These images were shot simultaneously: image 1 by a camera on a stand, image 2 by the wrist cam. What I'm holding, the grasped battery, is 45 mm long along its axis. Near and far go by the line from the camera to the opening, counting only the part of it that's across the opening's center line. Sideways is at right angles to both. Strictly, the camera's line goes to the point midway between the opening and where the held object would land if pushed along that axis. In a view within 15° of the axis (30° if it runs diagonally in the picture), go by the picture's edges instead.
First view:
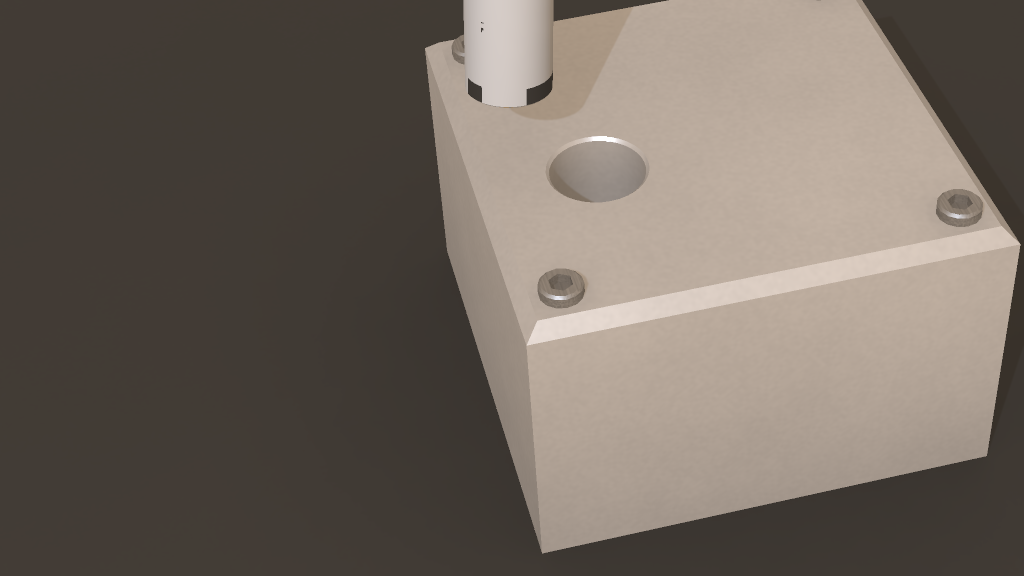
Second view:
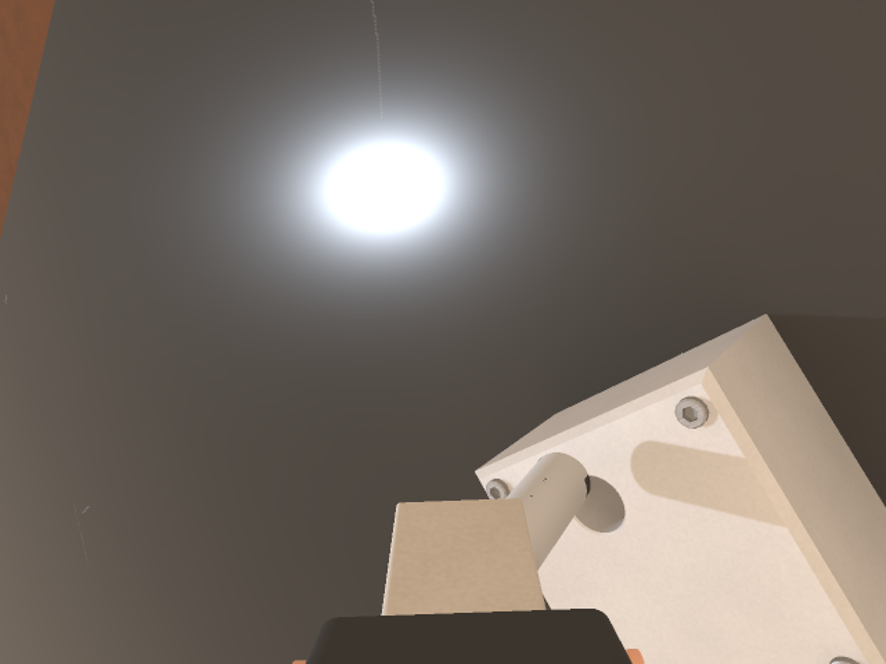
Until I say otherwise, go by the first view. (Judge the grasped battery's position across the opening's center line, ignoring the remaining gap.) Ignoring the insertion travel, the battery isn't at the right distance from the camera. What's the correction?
Bring it closer to the camera.

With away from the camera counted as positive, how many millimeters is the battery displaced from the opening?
3.0 mm

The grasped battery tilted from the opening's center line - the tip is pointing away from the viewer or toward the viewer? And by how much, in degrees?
Toward, 7.7°

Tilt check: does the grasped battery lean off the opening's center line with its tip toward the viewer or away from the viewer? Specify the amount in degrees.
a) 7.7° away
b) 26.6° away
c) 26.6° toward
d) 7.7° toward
d

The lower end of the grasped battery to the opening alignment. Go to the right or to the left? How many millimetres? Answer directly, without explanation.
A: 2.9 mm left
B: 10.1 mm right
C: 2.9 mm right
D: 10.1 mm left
B

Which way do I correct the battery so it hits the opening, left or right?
right

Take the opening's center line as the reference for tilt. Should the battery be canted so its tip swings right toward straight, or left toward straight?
Right
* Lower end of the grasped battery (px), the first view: (508, 88)
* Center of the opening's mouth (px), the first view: (597, 168)
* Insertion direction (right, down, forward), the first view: [0.06, 0.73, 0.68]
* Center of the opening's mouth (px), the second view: (594, 505)
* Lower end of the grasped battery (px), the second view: (562, 478)
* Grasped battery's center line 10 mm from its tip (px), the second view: (542, 505)
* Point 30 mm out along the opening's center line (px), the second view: (511, 587)
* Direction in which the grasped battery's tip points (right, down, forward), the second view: [0.49, -0.28, 0.83]
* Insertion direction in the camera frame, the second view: [0.61, -0.26, 0.75]
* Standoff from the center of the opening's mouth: 10.8 mm
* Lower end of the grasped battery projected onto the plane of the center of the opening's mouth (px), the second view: (590, 454)
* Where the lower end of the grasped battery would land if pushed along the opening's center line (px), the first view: (514, 158)

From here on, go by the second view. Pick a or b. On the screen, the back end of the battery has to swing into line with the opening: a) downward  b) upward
b

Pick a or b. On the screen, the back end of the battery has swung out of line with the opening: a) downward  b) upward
a
